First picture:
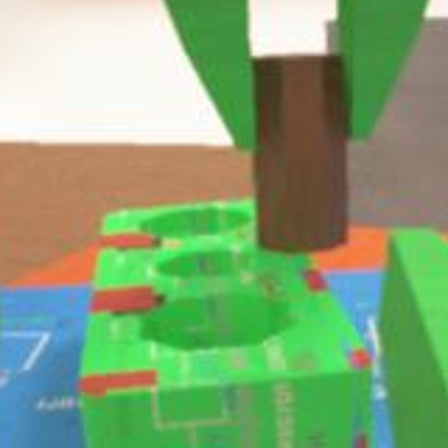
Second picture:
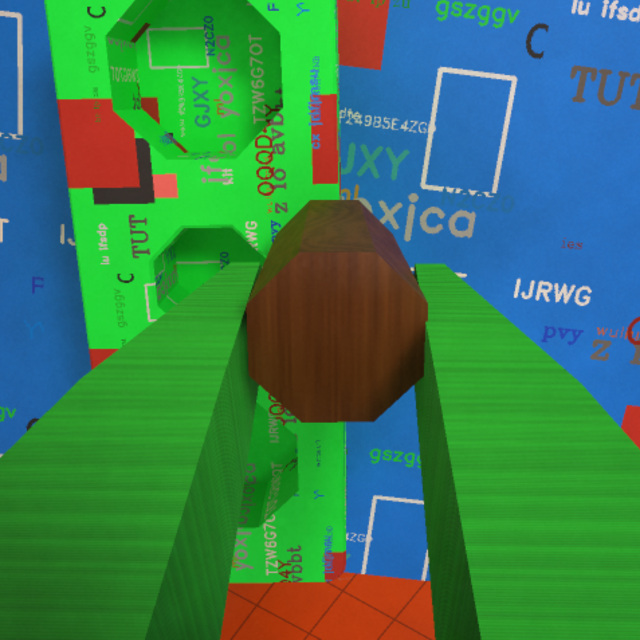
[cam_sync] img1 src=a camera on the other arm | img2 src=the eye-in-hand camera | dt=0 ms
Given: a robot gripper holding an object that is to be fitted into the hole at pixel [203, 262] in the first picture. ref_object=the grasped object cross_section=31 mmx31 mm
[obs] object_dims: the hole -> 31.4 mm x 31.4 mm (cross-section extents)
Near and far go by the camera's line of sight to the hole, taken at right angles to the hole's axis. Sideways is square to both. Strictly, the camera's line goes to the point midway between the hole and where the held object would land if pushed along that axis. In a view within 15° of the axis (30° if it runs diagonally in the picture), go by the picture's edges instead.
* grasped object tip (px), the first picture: (301, 242)
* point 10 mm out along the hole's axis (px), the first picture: (201, 233)
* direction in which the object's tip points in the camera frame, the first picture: [0.05, 0.97, 0.22]
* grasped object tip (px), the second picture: (334, 256)
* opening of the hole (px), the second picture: (211, 284)
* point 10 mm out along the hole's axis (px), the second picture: (203, 295)
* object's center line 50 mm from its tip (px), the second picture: (336, 314)
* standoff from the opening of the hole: 1.7 mm
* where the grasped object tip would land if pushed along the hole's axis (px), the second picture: (334, 255)
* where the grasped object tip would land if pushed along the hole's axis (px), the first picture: (301, 246)
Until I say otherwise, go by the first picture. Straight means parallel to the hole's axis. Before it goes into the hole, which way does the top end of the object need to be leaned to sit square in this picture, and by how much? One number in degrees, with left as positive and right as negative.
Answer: 2°
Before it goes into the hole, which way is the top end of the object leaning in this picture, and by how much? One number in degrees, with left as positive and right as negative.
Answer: -2°
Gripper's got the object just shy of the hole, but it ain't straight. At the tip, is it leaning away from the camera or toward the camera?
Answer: Toward
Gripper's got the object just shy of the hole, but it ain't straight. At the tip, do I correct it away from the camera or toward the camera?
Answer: Away
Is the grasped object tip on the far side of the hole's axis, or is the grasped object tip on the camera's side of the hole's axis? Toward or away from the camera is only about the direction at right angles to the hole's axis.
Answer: far side
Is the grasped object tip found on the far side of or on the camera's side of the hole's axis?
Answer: far side
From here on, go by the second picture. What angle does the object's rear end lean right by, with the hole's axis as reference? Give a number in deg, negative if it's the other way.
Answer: 1
